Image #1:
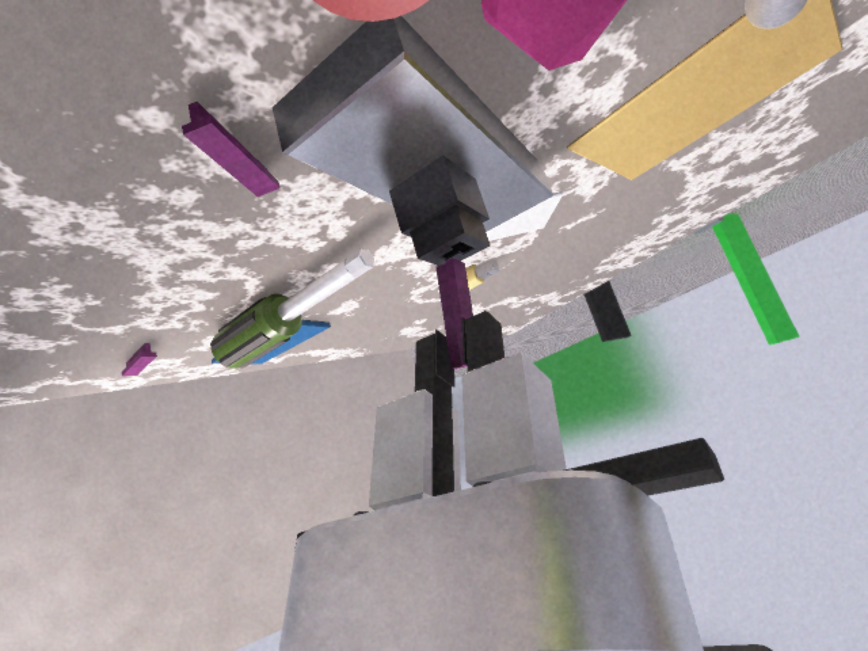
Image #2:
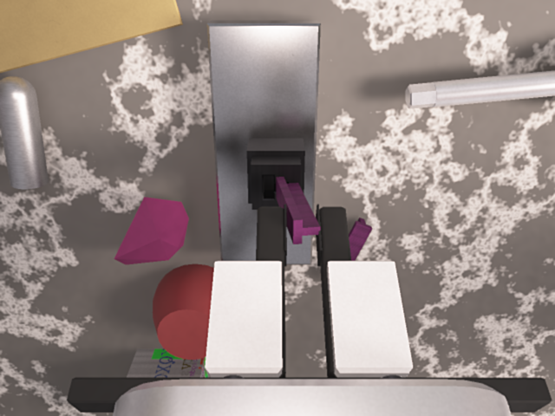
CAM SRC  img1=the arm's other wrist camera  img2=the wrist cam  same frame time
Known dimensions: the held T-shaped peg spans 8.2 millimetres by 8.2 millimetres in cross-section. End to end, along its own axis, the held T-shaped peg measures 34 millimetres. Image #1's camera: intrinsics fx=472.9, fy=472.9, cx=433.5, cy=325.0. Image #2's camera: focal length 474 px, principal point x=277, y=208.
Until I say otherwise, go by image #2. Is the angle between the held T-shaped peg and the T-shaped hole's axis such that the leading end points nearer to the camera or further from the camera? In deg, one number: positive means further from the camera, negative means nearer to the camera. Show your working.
Leading end at x=287, y=187
30 mm back along its center line: x=303, y=225
If it were straight, that would be at x=289, y=225
The difference has a component of 0.8 px further from the camera
At about 2.89 px/mm, that's 0.8 / 2.89 = 0.3 mm
Its tail end leans asin(0.3 / 30) = 1° that way, so its leading end points nearer to the camera
Answer: -1
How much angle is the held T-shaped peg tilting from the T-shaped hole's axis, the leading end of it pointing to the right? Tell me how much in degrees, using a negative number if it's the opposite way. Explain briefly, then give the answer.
Leading end at x=287, y=187
30 mm back along its center line: x=303, y=225
If it were straight, that would be at x=289, y=225
The difference has a component of 14.9 px to the right
At about 3.26 px/mm, that's 14.9 / 3.26 = 4.6 mm
Its tail end leans asin(4.6 / 30) = 9° that way, so its leading end points to the left
Answer: -9
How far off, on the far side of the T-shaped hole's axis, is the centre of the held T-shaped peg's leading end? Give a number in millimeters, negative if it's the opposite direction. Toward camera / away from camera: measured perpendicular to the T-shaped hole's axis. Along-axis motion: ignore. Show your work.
Image #2: leading end at x=287, y=187, T-shaped hole at x=275, y=187
Image #1: leading end at x=448, y=263, T-shaped hole at x=454, y=252
Let g be the gap along the axis, d the offset away from image #2's camera, and s the offset to the right in image #2
s ≈ 4.2 mm
In image #2 it looks -0.3 mm out along the axis: 0.39 g + 0.92 d - 0.03 s = -0.3
In image #1 it looks 3.0 mm out along the axis: 0.92 g - 0.34 d + 0.16 s = 3.0
Solving: g = 2.1 mm, d = -1.1 mm
Answer: -1.1
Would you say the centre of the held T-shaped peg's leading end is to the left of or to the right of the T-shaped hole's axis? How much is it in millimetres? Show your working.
Leading end at x=287, y=187, T-shaped hole at x=275, y=187
Gap along the axis ≈ 2.1 mm
Pushed straight in, it lands at x=287, y=184
Its miss has a component of 11.3 px to the right
Scale that way ≈ 2.72 px/mm
Offset = 11.3 / 2.72 = 4.2 mm
Answer: 4.2 mm right
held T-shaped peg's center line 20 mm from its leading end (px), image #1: x=457, y=322
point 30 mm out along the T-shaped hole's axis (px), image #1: x=482, y=338
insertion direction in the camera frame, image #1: [-0.27, -0.93, 0.25]
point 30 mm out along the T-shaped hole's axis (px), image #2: x=275, y=225
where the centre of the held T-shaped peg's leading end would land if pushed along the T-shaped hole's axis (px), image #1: x=446, y=258
